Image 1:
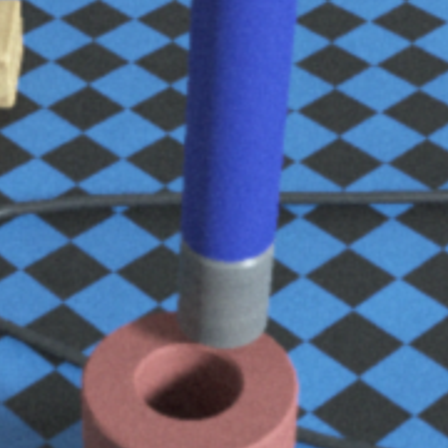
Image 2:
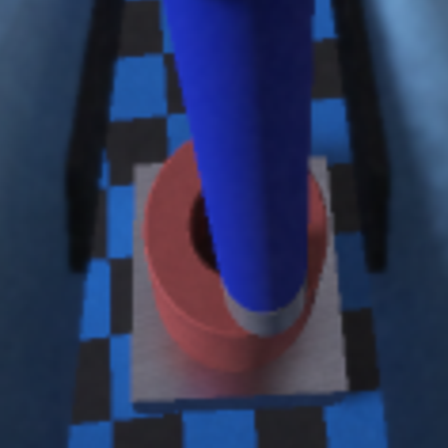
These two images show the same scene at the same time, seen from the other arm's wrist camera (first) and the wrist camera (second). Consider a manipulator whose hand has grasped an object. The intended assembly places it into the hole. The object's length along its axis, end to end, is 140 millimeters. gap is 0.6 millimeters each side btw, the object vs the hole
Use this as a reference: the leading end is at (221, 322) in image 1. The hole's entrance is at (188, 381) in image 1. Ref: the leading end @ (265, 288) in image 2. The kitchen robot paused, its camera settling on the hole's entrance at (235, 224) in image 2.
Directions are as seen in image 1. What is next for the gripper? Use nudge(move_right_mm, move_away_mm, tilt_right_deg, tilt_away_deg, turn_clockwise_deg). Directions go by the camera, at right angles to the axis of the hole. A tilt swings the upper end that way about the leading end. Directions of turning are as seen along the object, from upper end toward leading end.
nudge(-3.5, -7.6, -2, 2, 0)
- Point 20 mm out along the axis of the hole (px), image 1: (191, 242)
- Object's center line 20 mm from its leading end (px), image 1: (230, 187)
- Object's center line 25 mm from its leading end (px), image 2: (260, 235)
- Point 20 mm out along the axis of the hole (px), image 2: (236, 178)
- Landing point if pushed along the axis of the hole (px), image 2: (265, 292)
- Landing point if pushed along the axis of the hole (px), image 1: (220, 335)
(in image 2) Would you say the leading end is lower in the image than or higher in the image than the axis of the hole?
Lower
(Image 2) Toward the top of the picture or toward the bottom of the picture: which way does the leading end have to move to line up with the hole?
Up
